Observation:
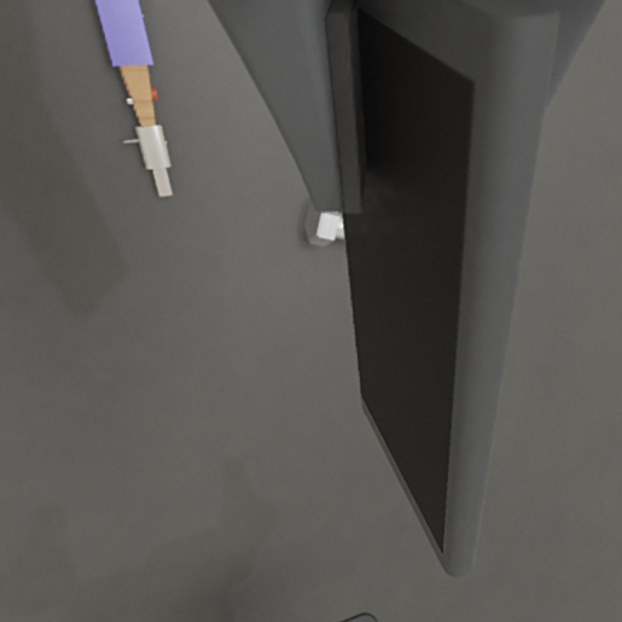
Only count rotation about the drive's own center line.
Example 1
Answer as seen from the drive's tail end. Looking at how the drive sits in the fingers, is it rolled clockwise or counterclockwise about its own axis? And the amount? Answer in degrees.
23.5° counterclockwise

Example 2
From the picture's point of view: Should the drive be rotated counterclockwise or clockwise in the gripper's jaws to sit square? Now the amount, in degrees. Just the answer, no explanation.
23.5° clockwise

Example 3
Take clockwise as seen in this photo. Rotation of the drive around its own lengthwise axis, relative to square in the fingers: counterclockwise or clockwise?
Counterclockwise

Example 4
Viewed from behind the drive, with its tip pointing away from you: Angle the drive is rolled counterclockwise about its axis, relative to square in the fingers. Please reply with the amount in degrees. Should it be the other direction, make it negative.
23.5
